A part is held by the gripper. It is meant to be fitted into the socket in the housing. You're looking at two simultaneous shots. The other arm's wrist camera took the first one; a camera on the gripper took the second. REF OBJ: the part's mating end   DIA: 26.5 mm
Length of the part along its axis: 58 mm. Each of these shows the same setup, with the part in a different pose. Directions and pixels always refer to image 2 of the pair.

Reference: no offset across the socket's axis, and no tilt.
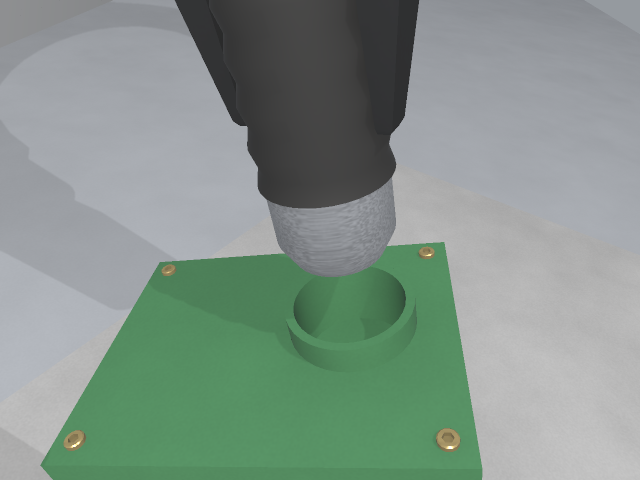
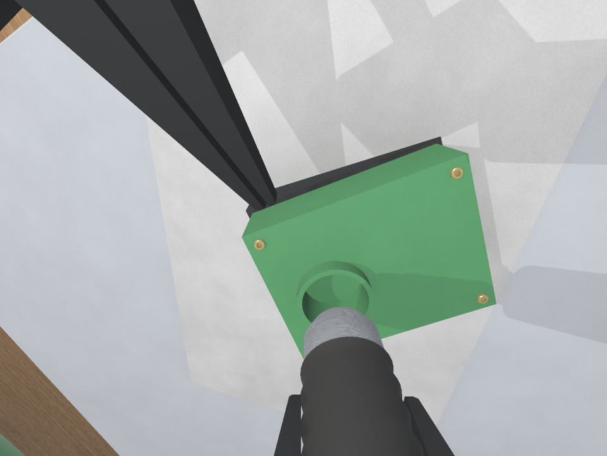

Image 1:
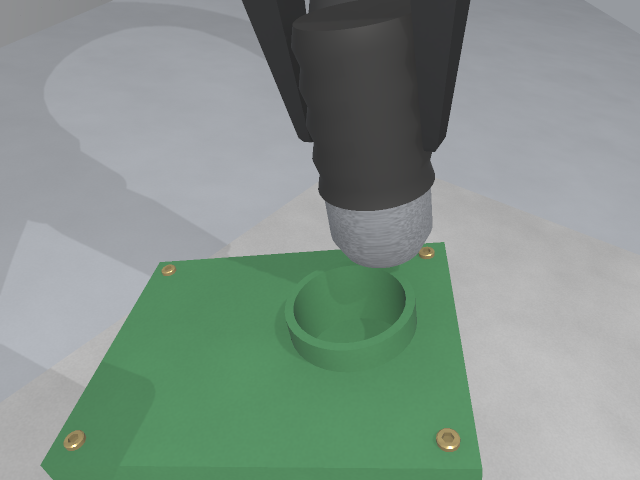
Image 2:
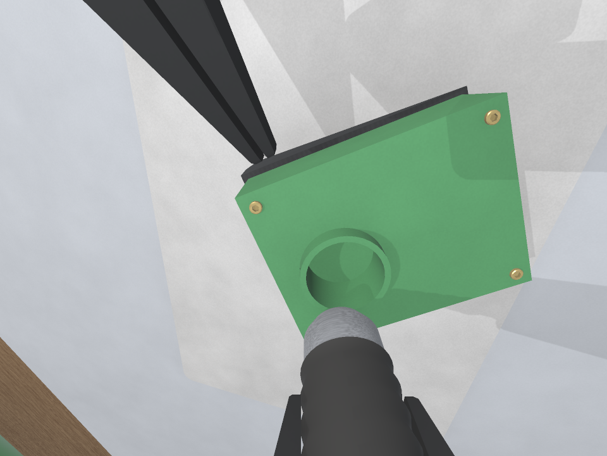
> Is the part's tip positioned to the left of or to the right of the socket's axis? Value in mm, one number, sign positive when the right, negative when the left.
-5.6
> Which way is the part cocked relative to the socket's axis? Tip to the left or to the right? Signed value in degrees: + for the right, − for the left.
0
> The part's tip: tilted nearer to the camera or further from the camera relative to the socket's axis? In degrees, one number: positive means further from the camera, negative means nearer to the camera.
0
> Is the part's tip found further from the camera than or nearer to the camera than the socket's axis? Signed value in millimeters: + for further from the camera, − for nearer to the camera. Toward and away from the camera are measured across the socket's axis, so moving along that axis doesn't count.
19.3
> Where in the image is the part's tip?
(339, 330)
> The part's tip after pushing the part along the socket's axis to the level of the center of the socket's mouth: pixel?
(338, 324)

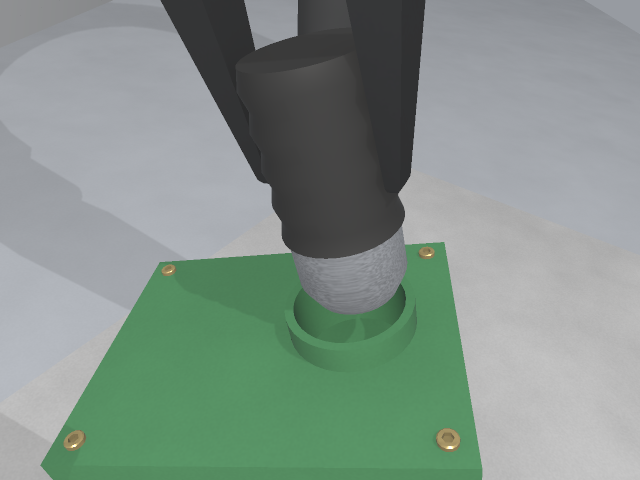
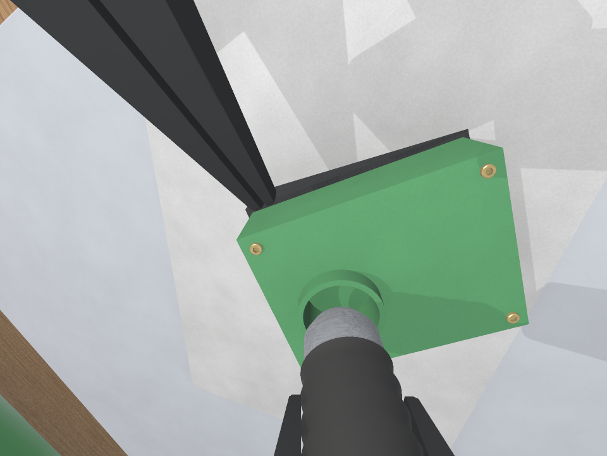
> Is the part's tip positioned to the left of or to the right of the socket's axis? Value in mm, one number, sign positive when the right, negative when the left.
-0.9
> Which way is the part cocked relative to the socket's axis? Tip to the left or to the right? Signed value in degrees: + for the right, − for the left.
-3
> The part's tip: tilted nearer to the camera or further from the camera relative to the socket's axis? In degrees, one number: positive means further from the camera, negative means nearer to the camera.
0
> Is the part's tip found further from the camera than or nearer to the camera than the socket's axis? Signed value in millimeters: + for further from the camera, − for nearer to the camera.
4.5
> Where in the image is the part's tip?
(339, 330)
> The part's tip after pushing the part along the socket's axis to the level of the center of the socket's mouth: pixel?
(339, 328)

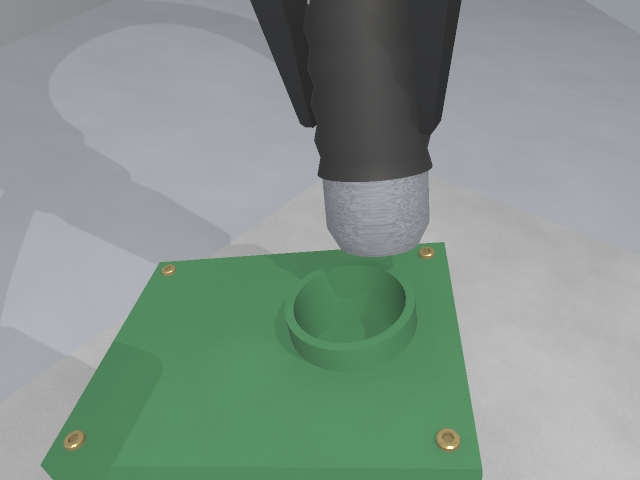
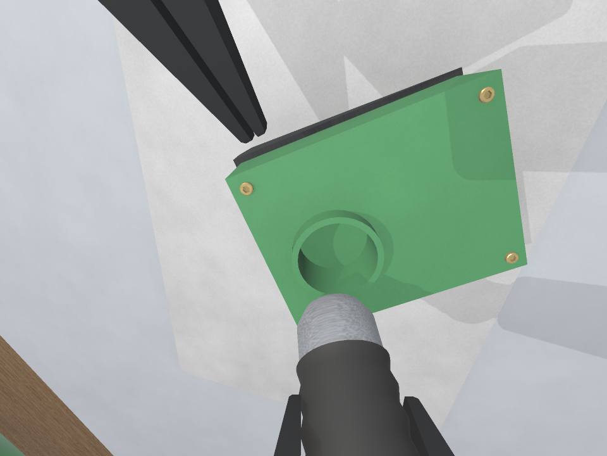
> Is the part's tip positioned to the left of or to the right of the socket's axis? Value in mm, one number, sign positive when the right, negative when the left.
-4.6
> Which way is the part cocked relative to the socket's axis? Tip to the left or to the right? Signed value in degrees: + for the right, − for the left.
-1
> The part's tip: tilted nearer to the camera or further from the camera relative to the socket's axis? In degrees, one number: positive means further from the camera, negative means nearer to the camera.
-17
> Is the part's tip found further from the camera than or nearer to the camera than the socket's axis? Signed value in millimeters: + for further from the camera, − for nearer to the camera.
17.4
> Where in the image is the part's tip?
(333, 312)
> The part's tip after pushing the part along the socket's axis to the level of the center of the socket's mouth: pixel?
(332, 304)

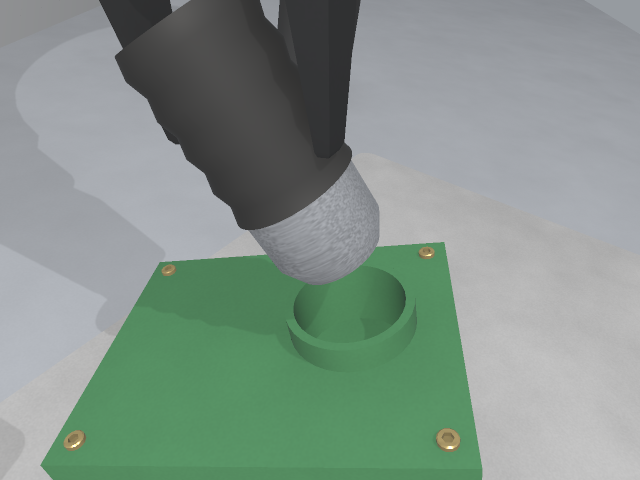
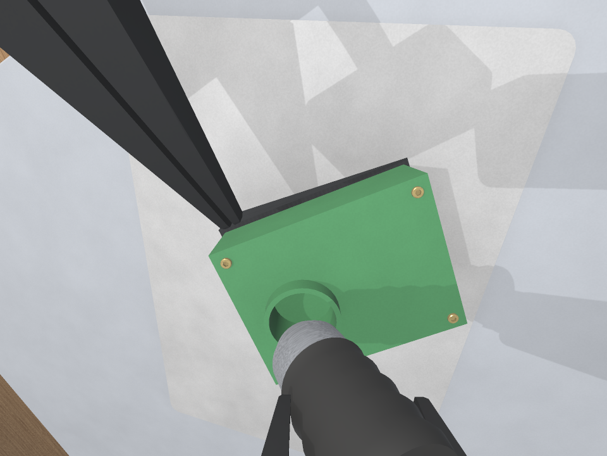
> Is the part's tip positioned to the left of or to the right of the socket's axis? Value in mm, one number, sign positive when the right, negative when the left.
0.2
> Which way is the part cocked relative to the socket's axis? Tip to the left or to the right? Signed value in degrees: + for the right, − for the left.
-21
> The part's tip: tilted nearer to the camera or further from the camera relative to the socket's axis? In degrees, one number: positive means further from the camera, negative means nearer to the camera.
7
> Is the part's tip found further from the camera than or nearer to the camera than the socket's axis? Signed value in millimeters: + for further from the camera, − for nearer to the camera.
-0.2
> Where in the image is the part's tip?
(303, 347)
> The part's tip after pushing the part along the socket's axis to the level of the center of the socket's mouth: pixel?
(303, 322)

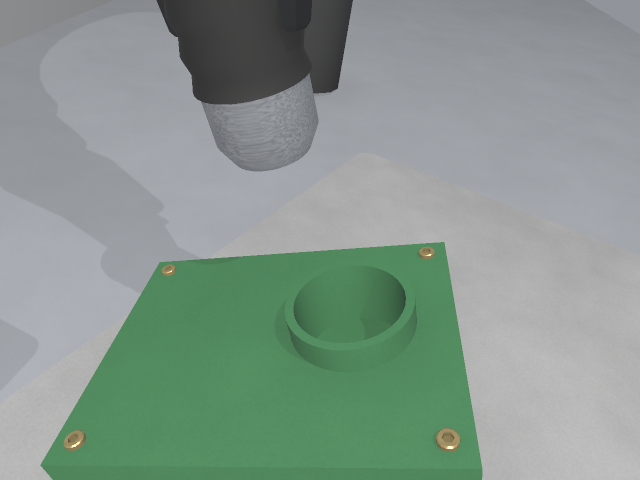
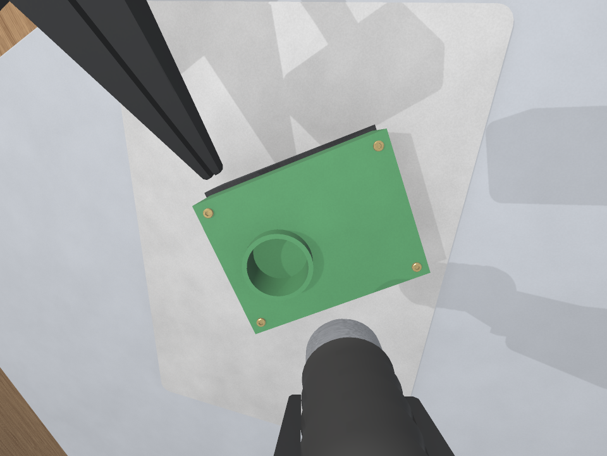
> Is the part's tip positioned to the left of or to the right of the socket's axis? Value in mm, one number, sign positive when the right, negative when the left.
25.1
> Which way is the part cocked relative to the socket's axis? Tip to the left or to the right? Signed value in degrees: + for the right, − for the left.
1
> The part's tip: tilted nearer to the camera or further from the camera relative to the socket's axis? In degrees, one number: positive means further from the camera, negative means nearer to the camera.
5
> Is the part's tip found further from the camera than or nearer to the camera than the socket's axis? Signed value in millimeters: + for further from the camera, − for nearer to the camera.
18.4
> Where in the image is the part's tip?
(341, 344)
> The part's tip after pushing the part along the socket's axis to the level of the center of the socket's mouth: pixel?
(333, 303)
